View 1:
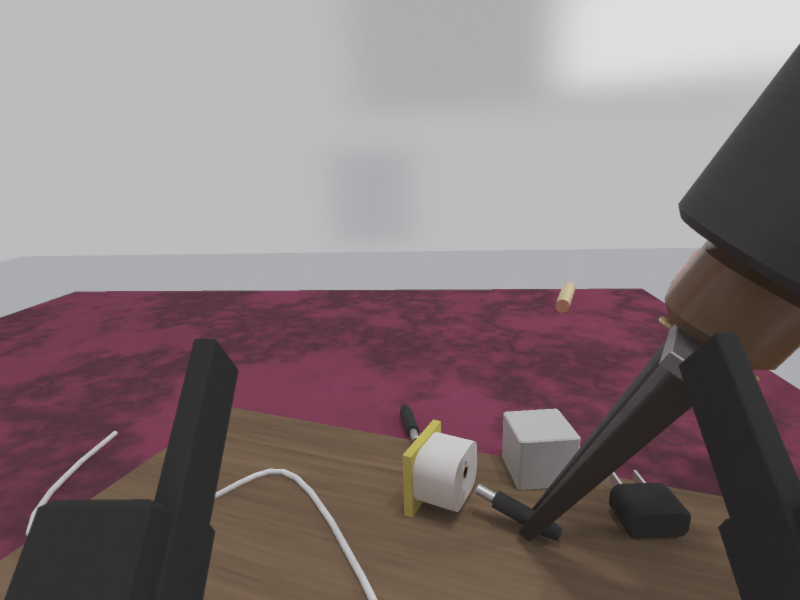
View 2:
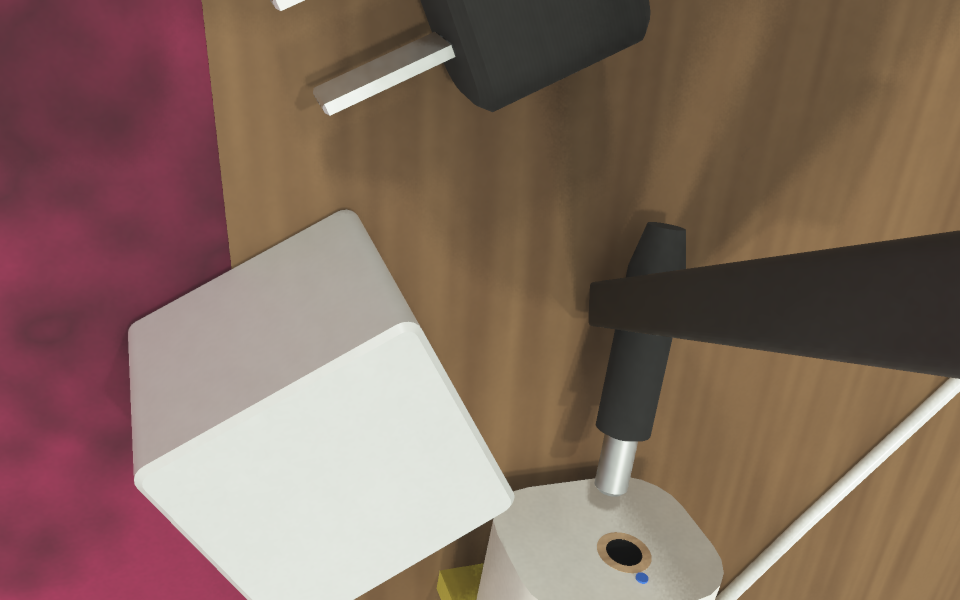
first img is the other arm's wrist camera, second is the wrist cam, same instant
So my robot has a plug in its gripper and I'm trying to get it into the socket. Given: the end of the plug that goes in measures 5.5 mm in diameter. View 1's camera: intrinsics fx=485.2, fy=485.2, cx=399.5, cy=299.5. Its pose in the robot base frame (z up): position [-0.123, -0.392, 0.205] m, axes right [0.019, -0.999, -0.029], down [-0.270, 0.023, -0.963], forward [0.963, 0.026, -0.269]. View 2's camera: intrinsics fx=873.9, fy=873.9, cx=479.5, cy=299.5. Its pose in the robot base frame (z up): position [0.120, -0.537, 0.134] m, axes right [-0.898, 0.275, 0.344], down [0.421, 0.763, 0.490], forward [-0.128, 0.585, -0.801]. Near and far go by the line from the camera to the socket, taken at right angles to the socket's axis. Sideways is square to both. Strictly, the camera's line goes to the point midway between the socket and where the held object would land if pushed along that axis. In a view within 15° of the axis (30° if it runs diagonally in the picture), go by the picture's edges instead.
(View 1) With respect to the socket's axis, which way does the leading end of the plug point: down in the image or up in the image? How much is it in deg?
13 degrees up
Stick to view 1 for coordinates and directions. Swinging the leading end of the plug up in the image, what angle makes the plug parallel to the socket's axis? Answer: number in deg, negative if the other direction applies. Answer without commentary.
-13
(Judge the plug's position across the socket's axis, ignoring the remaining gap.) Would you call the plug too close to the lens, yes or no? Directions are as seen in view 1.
No
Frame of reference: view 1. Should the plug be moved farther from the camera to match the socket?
No
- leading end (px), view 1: (476, 488)
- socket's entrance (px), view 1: (465, 472)
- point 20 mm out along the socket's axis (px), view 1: (502, 482)
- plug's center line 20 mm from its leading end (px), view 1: (512, 508)
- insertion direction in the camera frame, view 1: [-0.89, -0.10, 0.45]
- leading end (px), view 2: (609, 490)
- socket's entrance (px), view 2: (624, 552)
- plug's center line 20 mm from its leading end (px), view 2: (634, 377)
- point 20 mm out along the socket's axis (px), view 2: (654, 454)
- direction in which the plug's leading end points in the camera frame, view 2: [-0.16, 0.96, 0.25]
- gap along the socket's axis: 6.1 mm
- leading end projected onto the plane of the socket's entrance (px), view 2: (601, 518)
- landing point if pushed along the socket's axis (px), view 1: (465, 485)
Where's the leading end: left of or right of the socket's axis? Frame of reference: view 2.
left
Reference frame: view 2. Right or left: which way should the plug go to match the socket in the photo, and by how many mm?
Right, 4.9 mm
